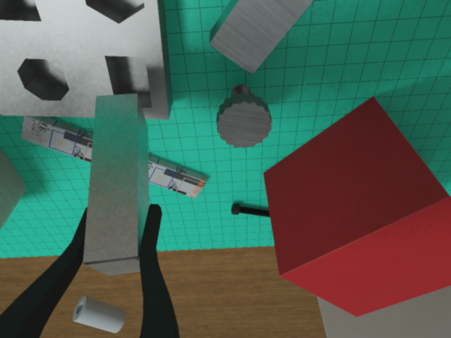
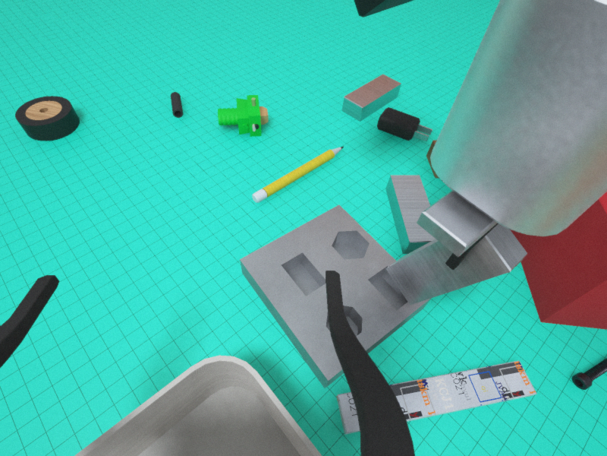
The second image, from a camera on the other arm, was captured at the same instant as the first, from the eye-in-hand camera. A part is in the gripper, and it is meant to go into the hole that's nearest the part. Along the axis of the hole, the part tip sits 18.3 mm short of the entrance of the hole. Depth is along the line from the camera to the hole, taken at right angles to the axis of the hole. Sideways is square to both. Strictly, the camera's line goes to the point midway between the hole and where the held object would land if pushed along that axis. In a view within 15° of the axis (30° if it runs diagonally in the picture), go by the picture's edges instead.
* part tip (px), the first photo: (124,112)
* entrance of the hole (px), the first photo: (129,83)
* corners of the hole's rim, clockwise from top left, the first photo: (104,55), (145,57), (152,107), (116,106)
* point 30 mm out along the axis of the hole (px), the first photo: (115,115)
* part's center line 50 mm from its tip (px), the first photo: (122,209)
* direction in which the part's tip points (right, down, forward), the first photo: [-0.13, -0.88, 0.45]
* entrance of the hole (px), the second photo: (391,287)
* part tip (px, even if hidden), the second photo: (405,280)
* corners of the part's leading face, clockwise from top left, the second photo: (386,269), (402,258), (425,291), (409,303)
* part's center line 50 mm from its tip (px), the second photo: (464,254)
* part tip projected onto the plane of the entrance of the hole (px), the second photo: (398,293)
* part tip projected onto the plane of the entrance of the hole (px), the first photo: (132,93)

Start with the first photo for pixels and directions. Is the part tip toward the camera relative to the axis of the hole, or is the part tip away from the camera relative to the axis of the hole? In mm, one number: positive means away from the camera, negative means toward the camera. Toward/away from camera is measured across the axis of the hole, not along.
5

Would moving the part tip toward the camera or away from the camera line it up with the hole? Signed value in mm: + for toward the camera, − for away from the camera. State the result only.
5

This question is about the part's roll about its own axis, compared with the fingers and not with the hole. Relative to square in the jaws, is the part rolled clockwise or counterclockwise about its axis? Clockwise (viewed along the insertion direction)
clockwise

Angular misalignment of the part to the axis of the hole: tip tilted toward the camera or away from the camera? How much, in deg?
toward, 14 degrees

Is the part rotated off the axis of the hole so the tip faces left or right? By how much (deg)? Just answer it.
left, 16 degrees

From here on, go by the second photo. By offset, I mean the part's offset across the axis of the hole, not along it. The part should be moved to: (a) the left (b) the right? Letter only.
a
